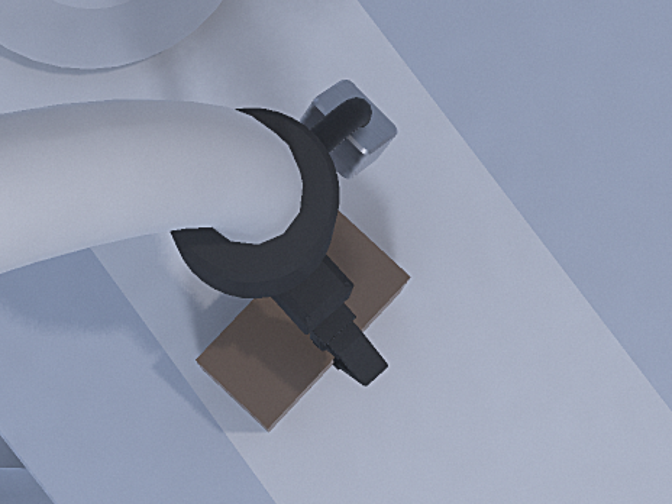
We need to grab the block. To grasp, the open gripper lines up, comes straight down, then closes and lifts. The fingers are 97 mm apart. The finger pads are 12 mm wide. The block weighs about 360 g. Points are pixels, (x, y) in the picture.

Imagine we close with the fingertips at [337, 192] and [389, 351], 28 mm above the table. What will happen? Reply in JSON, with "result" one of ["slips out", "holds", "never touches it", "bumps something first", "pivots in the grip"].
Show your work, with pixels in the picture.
Way in: clear.
The fingers overlap it by 38 mm from their tips.
They meet a corner or a slope.
That's too steep for friction to hold.
Answer: {"result": "slips out"}
